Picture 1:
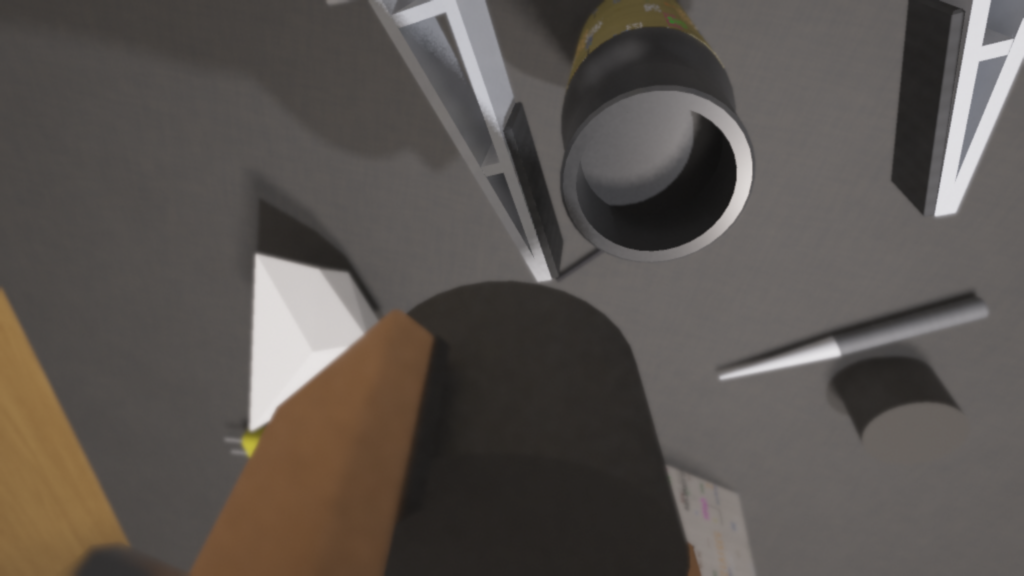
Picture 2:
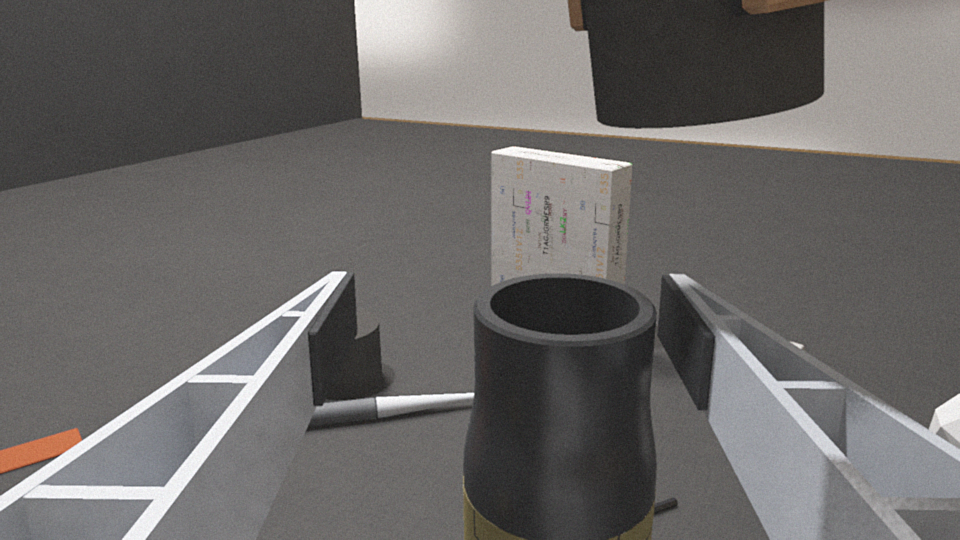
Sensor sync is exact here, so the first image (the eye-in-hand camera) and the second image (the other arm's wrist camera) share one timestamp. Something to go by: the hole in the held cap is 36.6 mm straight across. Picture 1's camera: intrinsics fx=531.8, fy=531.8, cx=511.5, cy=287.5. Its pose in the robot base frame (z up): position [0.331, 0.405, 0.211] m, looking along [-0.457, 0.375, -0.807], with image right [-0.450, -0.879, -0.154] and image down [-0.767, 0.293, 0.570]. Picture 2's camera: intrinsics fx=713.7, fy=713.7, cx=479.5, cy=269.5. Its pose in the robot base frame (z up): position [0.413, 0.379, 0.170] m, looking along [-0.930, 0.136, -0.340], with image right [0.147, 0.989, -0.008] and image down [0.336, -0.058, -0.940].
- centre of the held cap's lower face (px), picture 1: (505, 390)
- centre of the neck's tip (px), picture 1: (654, 184)
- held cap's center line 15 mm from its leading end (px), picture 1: (503, 469)
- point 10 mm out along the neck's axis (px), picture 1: (657, 209)
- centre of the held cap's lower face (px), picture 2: (705, 105)
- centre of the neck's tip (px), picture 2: (564, 303)
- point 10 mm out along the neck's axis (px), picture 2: (565, 254)
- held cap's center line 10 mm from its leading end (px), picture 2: (702, 52)
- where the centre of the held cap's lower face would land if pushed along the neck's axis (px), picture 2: (688, 279)
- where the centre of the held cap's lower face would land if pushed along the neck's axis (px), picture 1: (533, 268)
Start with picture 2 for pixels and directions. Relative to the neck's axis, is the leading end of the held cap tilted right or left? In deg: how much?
9° right
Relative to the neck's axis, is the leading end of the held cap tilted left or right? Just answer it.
right
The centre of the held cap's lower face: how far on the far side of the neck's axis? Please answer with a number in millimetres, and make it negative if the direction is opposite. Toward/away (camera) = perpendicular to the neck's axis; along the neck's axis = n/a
+18.1
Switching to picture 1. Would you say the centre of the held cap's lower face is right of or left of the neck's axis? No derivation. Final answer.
left
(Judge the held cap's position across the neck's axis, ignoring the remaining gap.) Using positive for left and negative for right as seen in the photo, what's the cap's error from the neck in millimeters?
+22.2 mm
